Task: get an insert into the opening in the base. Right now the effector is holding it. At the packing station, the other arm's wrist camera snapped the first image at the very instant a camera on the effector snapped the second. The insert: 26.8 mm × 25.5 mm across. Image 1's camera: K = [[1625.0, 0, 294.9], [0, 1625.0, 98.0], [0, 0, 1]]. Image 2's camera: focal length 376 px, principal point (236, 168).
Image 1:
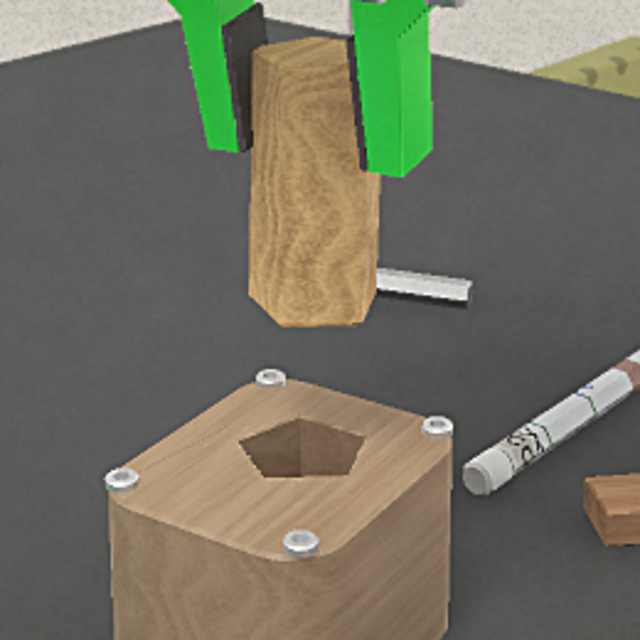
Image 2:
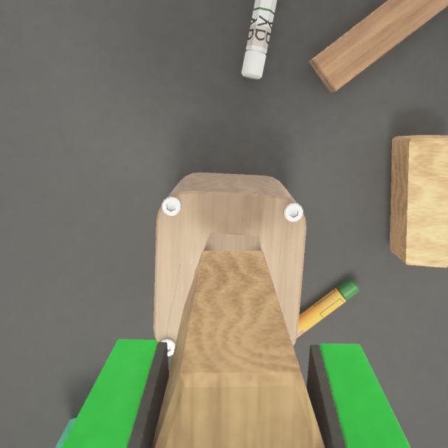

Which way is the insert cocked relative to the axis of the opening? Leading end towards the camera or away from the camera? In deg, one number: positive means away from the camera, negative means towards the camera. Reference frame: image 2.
2

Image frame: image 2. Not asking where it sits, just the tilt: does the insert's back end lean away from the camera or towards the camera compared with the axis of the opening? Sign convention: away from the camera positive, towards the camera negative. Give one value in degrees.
-2

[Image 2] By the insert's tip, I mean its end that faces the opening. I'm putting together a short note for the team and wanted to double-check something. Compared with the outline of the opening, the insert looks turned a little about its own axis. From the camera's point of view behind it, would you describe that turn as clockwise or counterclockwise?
Counterclockwise

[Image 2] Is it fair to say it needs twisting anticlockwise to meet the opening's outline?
No

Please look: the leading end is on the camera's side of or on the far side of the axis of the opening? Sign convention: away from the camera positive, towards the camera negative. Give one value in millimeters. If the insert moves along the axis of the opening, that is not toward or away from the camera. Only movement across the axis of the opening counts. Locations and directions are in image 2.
-5.5

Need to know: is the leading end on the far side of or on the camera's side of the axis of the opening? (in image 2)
Camera's side

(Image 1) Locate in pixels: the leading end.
(314, 307)

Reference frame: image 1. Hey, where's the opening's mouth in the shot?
(303, 447)

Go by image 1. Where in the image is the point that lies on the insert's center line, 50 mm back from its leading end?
(321, 74)

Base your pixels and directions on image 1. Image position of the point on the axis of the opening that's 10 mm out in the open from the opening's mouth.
(302, 404)

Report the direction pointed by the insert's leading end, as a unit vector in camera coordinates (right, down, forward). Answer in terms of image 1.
[-0.02, 0.96, 0.26]

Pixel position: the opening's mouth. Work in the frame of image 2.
(232, 265)

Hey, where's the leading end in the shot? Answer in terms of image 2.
(232, 288)

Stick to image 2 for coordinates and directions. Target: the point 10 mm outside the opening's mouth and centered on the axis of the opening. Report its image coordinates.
(232, 277)

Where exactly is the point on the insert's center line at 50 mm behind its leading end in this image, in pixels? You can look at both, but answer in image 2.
(239, 428)

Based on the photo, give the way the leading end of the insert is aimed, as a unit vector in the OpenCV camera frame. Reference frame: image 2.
[-0.03, -0.10, 0.99]

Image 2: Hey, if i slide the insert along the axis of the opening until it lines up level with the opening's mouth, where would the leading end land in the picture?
(232, 251)

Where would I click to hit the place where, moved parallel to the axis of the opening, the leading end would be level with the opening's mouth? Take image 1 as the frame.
(315, 436)

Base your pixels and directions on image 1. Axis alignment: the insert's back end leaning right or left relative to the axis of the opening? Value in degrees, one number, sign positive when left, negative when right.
-2

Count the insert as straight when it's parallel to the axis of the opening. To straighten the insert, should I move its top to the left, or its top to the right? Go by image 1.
Top to the left
